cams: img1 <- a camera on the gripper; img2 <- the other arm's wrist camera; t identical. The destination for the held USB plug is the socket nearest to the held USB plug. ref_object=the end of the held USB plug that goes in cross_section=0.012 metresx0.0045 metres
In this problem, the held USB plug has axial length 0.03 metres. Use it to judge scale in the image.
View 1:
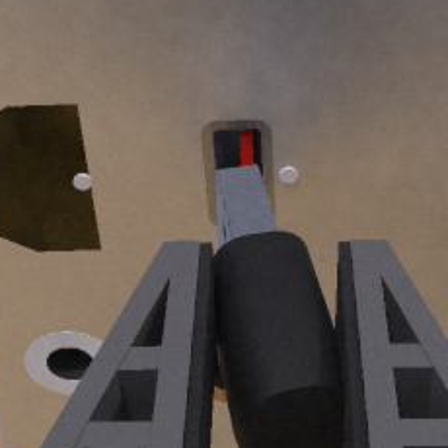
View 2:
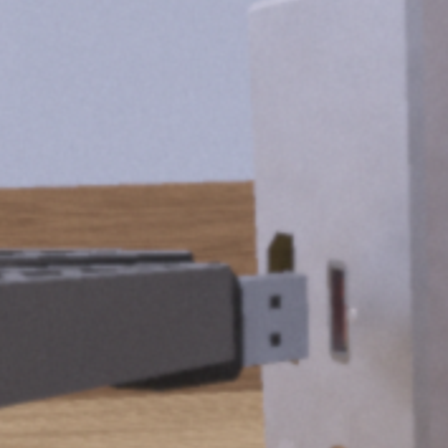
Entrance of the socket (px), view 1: (239, 175)
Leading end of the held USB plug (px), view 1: (237, 211)
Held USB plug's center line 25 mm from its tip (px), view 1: (288, 400)
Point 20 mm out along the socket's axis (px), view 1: (234, 311)
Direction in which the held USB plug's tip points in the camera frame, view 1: [-0.21, -0.51, 0.83]
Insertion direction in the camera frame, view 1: [-0.02, -0.53, 0.85]
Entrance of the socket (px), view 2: (338, 311)
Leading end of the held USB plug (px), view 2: (300, 314)
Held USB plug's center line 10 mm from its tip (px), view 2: (240, 321)
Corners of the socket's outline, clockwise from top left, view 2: (329, 266), (344, 269), (346, 357), (332, 352)
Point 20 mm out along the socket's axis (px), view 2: (205, 322)
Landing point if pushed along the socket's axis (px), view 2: (338, 311)
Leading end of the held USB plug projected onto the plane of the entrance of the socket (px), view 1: (239, 175)
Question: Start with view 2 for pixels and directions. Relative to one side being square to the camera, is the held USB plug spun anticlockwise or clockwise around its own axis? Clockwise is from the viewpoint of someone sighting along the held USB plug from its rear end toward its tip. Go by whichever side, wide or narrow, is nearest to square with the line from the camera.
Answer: Clockwise
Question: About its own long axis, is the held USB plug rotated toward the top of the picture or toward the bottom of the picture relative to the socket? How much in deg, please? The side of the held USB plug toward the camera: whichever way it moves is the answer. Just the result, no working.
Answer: Down, 2°
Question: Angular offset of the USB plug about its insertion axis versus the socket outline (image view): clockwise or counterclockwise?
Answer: clockwise
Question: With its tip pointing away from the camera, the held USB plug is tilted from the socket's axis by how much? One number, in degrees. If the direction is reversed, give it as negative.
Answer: 11
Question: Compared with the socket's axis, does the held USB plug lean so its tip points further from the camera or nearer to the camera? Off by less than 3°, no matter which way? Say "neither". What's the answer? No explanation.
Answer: Further
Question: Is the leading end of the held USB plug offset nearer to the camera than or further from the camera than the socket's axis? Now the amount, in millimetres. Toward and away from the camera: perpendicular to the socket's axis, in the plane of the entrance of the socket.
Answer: Further, 0.1 mm
